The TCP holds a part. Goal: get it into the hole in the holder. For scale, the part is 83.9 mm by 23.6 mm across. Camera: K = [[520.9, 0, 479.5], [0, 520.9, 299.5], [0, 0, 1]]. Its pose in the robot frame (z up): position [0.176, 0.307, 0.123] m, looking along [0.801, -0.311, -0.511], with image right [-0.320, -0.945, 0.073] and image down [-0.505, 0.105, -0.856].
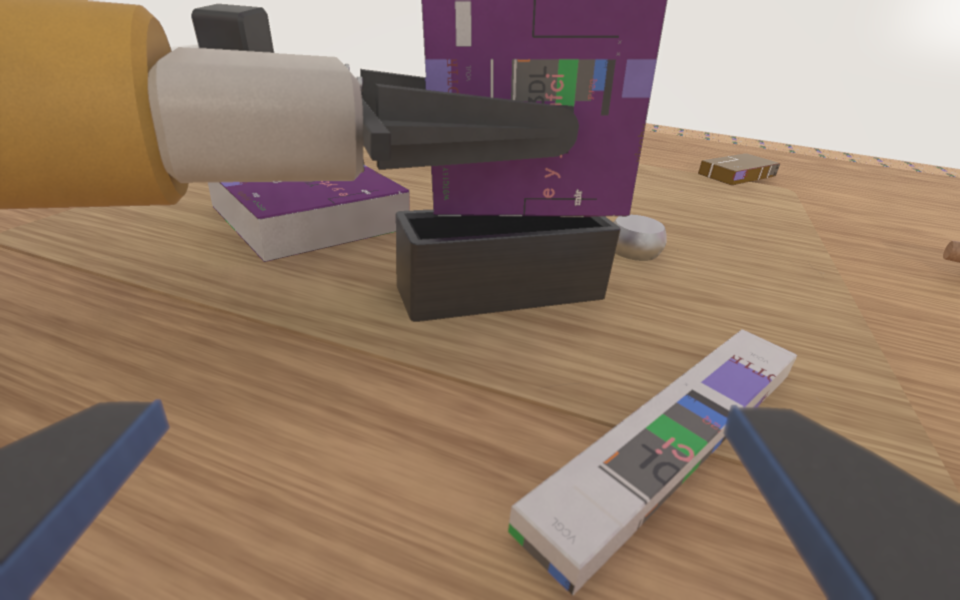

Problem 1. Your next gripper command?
Tilt the part's top 4° right and 4° farther from the camera, pivoting on its bottom. Twist it 20° counterclockwise, as seen from its top. Move the part 8.2 mm left and 6.9 mm closer to the camera. Then guide it straight in.
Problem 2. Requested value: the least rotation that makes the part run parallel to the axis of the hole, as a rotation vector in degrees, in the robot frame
[5, 2, 0]
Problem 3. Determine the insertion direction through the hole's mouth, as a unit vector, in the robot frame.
[0.00, 0.00, -1.00]
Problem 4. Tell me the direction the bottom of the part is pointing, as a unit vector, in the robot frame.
[0.04, -0.09, -0.99]
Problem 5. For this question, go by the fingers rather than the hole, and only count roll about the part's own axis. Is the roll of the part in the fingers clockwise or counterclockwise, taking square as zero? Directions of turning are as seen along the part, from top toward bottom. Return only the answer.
clockwise
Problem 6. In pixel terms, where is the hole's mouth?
(509, 219)
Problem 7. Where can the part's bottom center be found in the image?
(529, 205)
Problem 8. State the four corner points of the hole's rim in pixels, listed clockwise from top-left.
(408, 214), (580, 205), (606, 225), (421, 237)
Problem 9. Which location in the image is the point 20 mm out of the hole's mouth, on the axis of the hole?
(514, 175)
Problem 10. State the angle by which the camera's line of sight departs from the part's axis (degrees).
66°
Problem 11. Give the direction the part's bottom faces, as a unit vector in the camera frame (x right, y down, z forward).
[0.00, 0.82, 0.57]
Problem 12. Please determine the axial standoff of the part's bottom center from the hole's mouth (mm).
5.2 mm
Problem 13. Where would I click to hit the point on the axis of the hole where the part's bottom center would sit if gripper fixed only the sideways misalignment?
(510, 208)
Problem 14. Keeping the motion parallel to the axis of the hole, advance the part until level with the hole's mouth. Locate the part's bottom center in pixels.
(528, 216)
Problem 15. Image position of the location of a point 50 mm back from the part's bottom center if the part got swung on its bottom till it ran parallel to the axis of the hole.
(545, 86)
